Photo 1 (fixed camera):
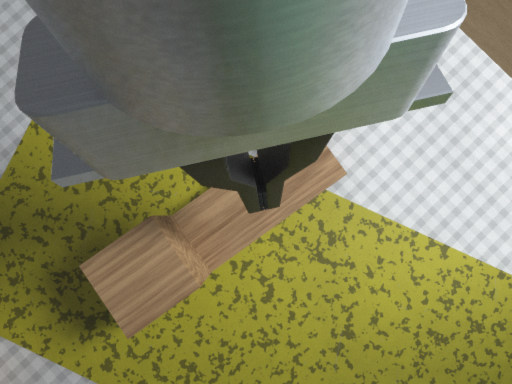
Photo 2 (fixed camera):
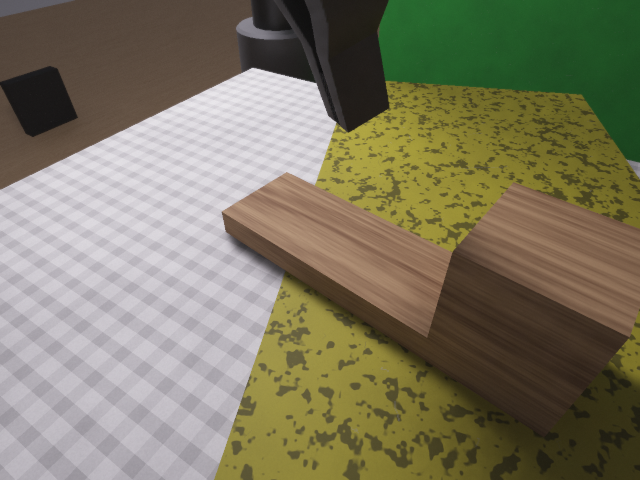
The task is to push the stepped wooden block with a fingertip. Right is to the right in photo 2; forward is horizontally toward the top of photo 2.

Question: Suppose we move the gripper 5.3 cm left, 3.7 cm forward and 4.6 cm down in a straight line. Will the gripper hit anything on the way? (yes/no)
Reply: no
